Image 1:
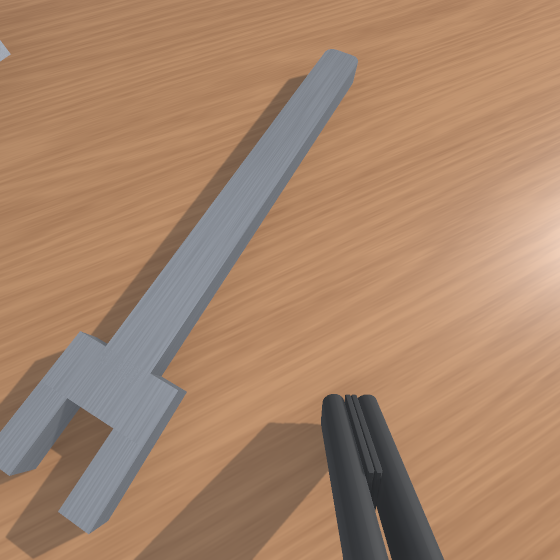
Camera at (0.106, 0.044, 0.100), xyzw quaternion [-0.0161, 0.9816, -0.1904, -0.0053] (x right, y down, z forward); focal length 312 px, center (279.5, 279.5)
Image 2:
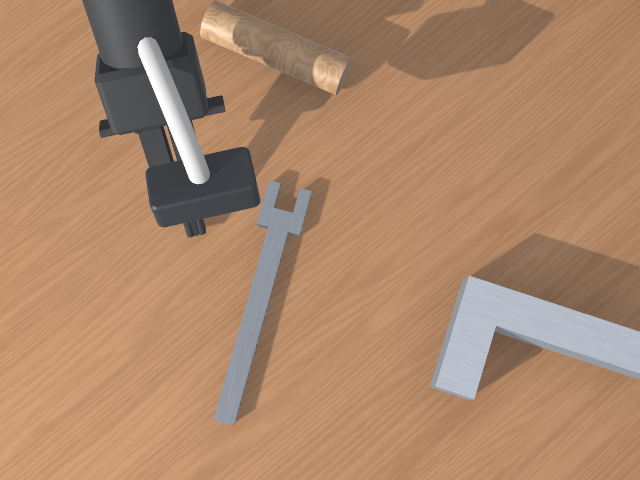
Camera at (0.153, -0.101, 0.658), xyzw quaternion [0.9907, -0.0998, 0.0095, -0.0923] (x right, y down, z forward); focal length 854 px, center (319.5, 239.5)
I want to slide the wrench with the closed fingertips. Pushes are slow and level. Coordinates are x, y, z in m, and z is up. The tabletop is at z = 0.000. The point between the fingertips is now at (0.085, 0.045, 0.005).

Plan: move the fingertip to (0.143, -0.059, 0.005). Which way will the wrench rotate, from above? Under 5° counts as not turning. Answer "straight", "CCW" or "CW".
CCW

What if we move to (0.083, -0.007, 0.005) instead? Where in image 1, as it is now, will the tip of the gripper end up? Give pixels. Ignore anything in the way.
(345, 248)

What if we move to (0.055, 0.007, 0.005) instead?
(434, 290)
